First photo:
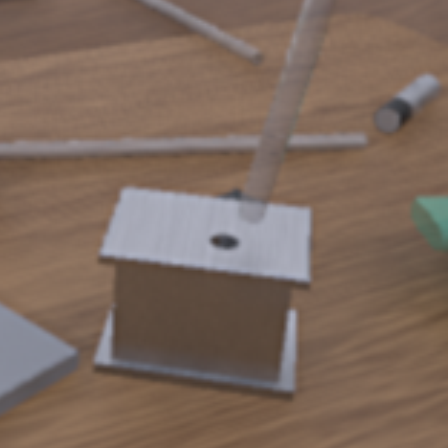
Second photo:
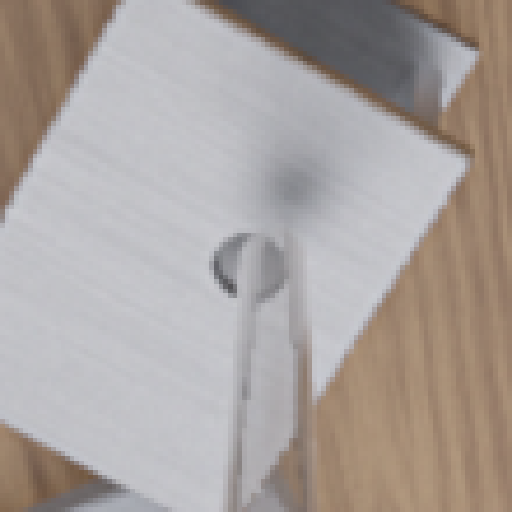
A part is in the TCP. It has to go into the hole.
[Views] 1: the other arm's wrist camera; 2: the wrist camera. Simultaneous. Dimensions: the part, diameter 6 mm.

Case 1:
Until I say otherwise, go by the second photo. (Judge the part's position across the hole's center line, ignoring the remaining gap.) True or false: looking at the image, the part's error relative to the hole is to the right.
True
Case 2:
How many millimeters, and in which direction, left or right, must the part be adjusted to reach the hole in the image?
1.9 mm, left
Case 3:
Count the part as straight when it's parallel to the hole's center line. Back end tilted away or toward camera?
toward
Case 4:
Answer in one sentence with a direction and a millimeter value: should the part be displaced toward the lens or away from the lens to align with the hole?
It should be displaced 4.7 mm away from the lens.
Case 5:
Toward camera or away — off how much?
4.7 mm toward the camera.
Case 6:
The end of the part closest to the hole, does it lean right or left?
It leans left.
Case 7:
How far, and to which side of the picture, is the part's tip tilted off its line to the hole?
3° to the left
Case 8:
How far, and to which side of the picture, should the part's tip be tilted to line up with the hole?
3° to the right
